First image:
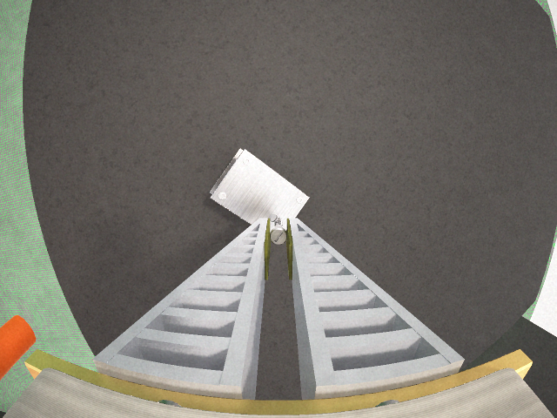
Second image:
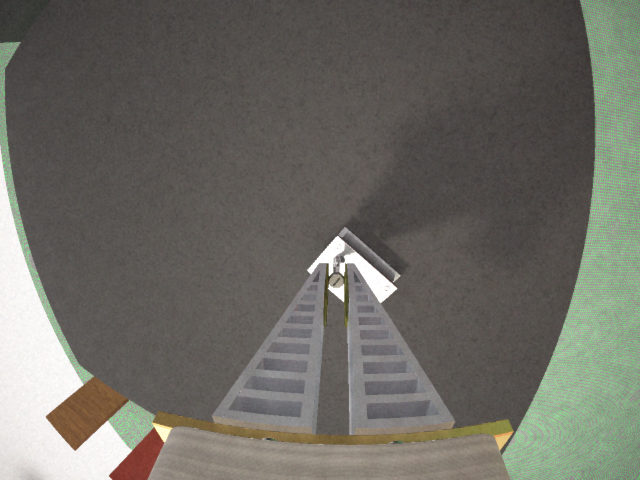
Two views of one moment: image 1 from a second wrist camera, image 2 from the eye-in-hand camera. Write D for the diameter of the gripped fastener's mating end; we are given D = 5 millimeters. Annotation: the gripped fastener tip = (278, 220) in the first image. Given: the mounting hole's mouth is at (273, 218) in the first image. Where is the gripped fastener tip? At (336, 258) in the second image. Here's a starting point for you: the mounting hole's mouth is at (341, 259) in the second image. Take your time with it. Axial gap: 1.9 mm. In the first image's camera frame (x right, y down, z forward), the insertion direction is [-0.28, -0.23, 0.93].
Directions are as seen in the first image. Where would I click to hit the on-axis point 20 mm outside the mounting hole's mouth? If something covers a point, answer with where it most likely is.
(282, 226)

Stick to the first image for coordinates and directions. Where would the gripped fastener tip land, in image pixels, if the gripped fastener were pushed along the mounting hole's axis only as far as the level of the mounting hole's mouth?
(277, 219)

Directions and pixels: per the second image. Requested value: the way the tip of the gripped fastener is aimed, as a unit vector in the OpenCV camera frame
[0.05, -0.36, 0.93]

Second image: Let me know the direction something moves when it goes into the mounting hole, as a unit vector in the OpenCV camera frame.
[0.33, -0.34, 0.88]

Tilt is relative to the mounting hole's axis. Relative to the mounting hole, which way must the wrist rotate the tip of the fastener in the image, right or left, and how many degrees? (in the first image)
Left, 16 degrees

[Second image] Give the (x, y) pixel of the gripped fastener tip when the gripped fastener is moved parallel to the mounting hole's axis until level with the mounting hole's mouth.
(337, 257)

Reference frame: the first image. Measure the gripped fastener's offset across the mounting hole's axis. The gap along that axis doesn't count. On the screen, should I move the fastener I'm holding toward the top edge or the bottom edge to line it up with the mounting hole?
top

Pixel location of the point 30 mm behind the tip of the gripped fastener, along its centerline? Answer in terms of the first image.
(278, 235)

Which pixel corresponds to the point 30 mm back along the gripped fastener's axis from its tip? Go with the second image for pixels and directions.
(336, 279)

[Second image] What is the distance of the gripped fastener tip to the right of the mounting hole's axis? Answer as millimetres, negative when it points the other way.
-3
